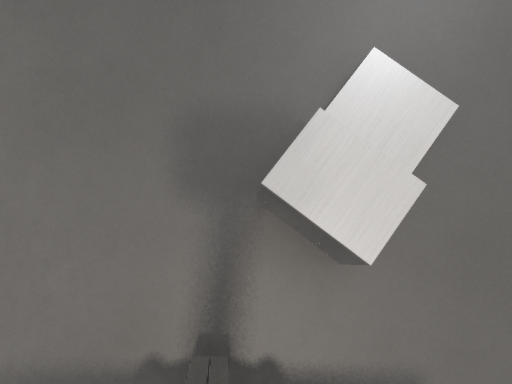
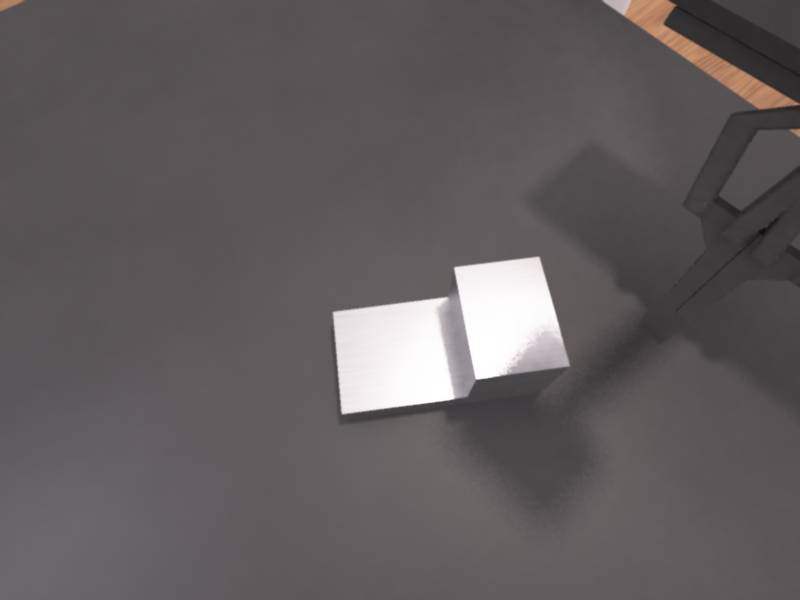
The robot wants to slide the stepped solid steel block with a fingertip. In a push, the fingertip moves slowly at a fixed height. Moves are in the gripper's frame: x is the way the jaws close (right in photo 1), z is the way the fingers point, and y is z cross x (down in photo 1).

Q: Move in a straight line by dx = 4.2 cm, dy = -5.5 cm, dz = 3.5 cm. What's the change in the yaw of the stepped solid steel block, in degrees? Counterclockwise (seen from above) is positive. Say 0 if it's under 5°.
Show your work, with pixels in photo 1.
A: The push goes from (210, 370) to (336, 180).
In photo 1, it goes mostly up.
The center of mass is at (347, 170).
The push's line passes through the center of mass.
Pushing up, through the center of mass, slides it with almost no turn.
Answer: 0
